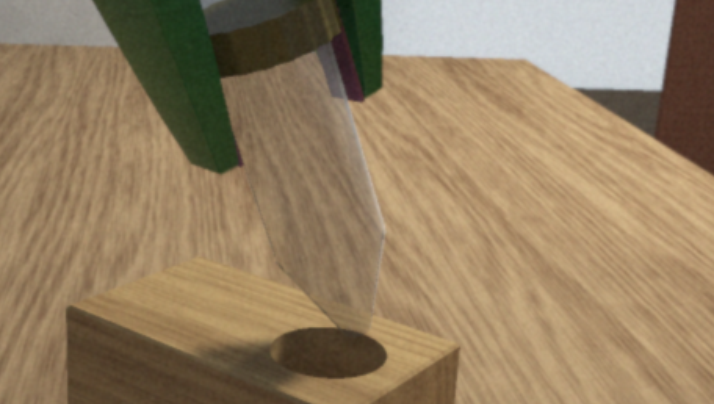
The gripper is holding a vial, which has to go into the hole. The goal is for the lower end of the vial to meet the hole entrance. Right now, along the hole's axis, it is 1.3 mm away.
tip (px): (357, 329)
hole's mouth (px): (328, 351)
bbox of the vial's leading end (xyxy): [344, 321, 370, 337]
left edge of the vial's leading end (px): (344, 332)
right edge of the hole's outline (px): (387, 355)
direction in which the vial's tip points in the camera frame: [0.28, 0.88, 0.39]
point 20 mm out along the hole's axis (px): (333, 269)
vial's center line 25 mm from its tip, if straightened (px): (364, 229)
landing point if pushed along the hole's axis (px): (357, 334)
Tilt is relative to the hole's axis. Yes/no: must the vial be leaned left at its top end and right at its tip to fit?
no
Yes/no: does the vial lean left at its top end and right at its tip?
yes
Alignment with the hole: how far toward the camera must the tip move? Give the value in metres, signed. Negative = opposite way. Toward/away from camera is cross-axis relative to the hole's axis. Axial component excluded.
0.0103
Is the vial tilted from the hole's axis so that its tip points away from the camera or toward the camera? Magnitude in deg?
8° away
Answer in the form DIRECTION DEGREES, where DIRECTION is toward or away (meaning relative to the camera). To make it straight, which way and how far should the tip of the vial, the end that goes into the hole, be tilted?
toward 8
